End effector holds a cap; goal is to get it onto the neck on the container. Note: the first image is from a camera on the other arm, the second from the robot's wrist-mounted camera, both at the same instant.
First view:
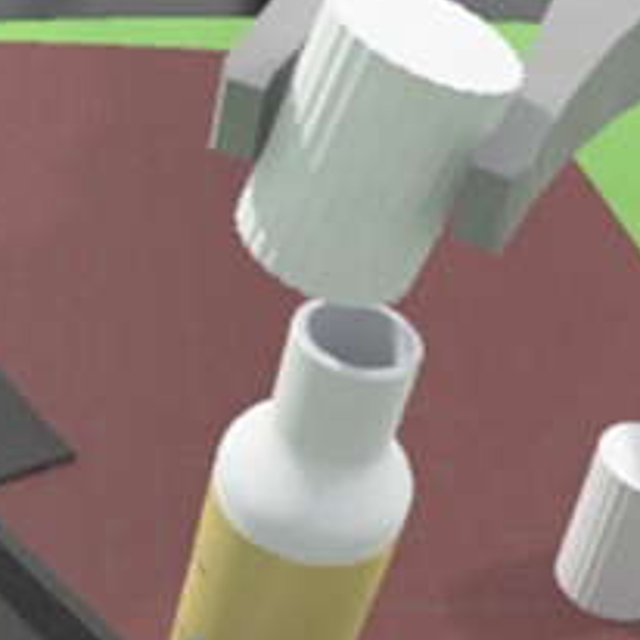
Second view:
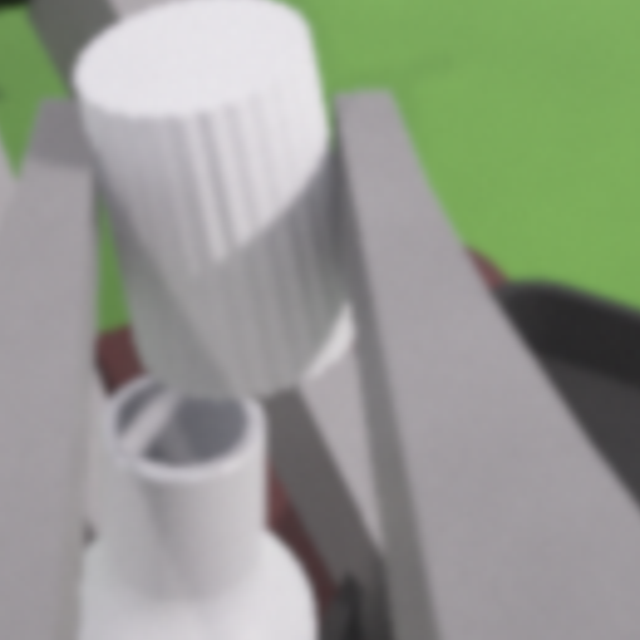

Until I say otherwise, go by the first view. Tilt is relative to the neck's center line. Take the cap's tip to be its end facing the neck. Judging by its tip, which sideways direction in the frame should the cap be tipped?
Right
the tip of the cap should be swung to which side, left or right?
right
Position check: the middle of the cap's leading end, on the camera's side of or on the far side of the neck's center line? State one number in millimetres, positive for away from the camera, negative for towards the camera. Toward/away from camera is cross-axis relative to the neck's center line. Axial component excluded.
0.7
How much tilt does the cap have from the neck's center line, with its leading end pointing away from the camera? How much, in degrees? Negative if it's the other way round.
2
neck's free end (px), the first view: (358, 334)
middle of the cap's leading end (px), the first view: (325, 243)
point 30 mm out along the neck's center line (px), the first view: (431, 79)
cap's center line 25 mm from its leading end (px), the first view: (424, 38)
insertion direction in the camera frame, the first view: [-0.09, 0.74, 0.66]
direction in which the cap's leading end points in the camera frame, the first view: [-0.24, 0.67, 0.71]
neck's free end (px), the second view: (181, 420)
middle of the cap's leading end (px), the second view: (248, 324)
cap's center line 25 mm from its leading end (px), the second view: (193, 61)
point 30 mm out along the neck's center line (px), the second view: (175, 106)
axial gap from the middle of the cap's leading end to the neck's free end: 9.2 mm
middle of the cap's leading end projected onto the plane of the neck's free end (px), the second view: (249, 417)
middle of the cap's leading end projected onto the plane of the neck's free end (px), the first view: (306, 315)
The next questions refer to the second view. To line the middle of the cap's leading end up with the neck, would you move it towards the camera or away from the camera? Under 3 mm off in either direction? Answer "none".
none
